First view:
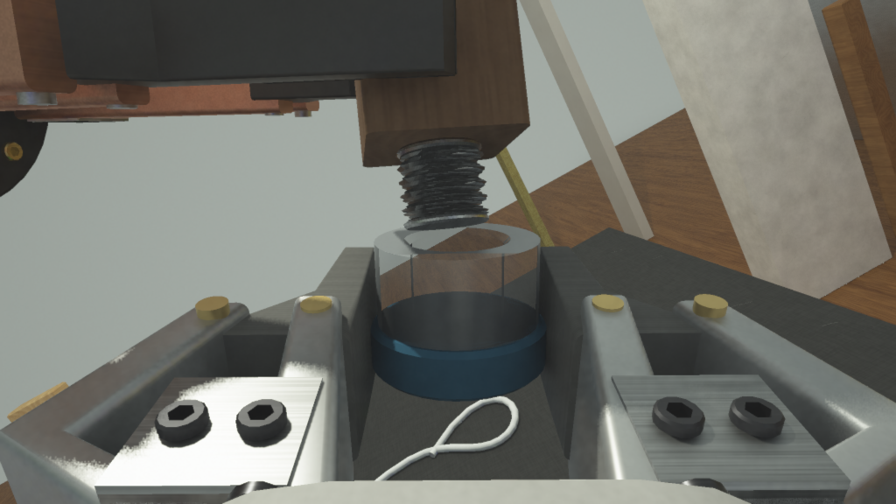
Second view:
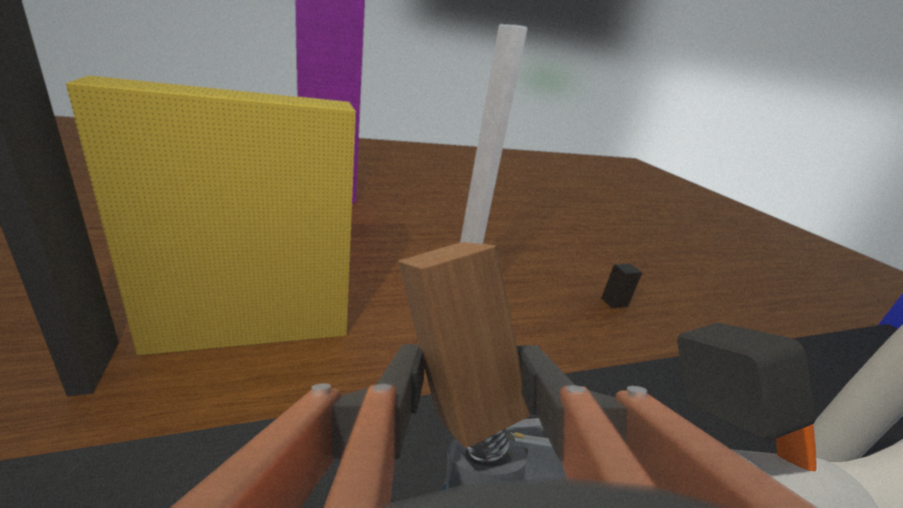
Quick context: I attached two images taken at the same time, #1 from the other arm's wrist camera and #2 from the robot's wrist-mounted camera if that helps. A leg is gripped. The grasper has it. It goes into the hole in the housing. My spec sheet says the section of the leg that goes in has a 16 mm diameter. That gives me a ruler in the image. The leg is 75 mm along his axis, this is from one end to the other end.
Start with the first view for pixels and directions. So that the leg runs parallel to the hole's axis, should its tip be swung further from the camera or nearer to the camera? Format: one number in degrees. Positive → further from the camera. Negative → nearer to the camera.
17

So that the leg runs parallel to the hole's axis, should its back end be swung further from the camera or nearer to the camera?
nearer

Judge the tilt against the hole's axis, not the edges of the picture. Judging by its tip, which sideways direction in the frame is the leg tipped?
Right

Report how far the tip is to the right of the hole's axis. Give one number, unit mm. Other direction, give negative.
-1.8

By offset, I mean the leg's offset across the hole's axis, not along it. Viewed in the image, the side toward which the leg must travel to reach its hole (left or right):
Right

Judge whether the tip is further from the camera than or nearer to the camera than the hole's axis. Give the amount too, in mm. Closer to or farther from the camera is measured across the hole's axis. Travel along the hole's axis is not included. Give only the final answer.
0.0 mm

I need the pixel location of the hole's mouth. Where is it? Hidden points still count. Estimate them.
(456, 238)

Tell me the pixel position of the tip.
(447, 225)

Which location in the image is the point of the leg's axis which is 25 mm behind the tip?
(432, 89)

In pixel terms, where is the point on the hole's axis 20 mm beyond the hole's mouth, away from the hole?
(455, 125)

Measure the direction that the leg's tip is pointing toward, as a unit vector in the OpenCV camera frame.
[0.10, 0.99, -0.04]

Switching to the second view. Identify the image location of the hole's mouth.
(487, 452)

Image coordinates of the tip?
(489, 448)

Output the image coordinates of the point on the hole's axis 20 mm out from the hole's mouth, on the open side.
(489, 399)

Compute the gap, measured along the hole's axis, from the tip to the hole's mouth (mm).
2.4 mm

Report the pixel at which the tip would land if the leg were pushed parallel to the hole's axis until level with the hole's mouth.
(488, 454)

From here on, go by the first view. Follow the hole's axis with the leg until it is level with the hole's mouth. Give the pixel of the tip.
(447, 238)

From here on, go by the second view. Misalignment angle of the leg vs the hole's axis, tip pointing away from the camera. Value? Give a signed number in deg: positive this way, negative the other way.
10
